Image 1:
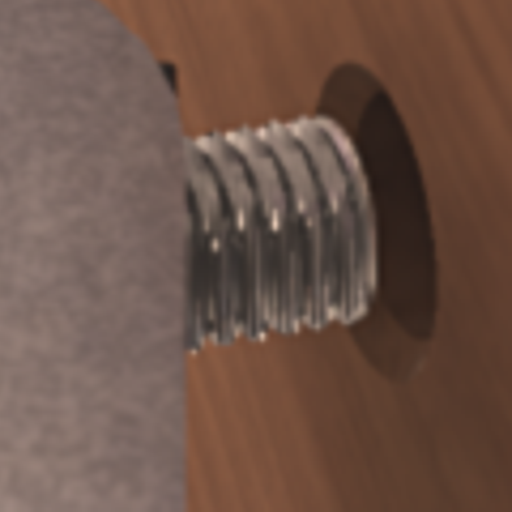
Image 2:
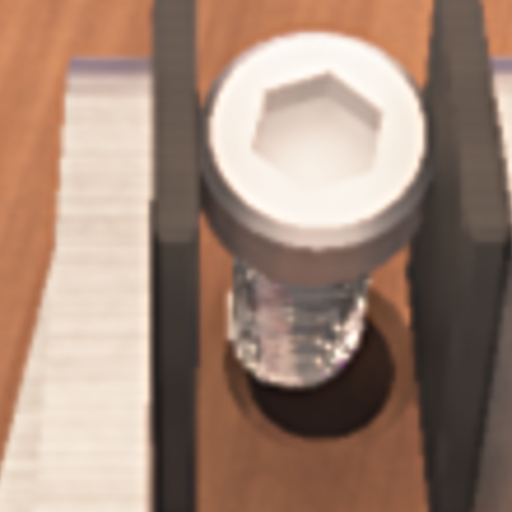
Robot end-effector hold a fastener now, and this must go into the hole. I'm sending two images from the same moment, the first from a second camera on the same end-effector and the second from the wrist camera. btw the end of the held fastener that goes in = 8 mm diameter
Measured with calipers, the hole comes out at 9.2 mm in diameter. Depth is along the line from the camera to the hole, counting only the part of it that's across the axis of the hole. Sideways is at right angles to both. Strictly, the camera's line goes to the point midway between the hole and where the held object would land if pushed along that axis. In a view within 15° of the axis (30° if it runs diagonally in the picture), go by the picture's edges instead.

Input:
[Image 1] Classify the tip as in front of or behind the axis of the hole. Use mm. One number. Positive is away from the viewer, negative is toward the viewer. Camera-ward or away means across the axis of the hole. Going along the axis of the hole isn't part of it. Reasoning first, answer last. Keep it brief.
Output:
Image 1: tip at (341, 216), hole at (370, 219)
Image 2: tip at (294, 329), hole at (321, 362)
Let g be the gap along the axis, d the offset away from image 1's camera, and s the offset downward in image 1
s ≈ -0.3 mm
In image 1 it looks 1.1 mm out along the axis: 0.93 g + 0.37 d = 1.1
In image 2 it looks -1.9 mm across the axis (right is positive): -0.8 d - 0.6 s = -1.9
Solving: g = 0.1 mm, d = 2.6 mm
Answer: 2.6
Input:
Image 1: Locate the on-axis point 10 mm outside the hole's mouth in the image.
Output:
(123, 261)
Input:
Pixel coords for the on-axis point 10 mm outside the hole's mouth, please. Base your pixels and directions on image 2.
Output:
(331, 296)
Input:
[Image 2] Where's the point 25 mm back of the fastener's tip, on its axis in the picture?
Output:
(316, 140)
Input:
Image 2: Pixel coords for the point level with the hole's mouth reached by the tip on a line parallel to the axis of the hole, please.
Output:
(294, 330)
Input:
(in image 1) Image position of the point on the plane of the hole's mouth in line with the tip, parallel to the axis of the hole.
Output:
(345, 215)
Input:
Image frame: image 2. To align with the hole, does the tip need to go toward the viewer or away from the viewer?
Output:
Toward
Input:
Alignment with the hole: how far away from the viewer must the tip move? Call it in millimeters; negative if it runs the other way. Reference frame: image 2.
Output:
-1.8
